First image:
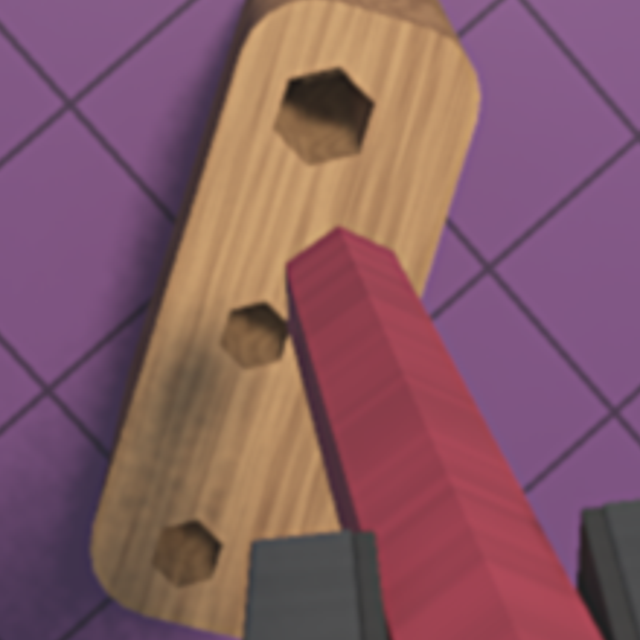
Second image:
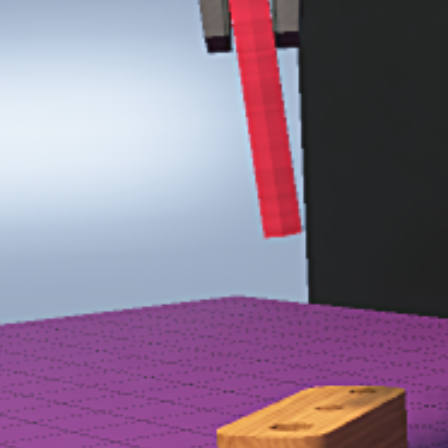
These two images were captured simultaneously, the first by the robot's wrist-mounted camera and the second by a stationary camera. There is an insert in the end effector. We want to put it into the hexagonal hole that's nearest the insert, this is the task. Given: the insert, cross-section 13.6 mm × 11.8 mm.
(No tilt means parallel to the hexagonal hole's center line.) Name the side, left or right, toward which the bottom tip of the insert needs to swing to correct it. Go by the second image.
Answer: left

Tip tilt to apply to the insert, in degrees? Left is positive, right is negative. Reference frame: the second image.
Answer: +6°

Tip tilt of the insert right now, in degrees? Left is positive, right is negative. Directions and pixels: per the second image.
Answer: -6°

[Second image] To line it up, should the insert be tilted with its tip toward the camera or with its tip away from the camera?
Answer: Tilt it 4° with its tip toward the camera.

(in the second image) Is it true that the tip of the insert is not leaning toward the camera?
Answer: Yes

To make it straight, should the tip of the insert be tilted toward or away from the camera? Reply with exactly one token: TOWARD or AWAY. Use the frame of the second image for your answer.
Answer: TOWARD
